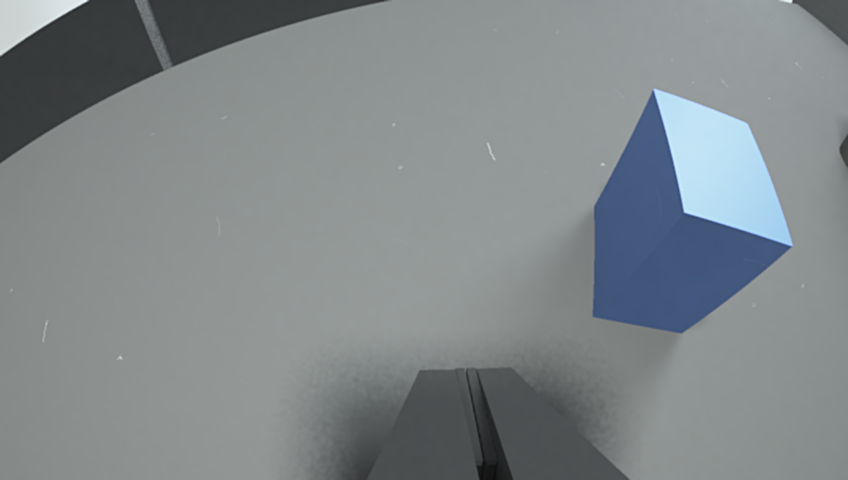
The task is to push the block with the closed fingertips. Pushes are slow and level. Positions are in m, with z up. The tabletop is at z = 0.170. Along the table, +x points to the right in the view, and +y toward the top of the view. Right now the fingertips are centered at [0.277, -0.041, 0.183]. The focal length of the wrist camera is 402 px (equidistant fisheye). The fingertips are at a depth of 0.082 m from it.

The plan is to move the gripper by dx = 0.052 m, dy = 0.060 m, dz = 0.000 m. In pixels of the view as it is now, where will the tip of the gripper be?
[616, 188]

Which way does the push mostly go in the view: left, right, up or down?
up

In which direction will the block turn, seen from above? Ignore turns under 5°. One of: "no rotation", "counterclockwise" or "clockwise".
clockwise

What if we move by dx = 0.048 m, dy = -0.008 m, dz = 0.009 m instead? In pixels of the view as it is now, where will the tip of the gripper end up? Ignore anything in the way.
[680, 403]

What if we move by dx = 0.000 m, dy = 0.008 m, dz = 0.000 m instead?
[462, 362]

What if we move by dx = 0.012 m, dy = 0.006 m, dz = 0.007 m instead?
[525, 361]
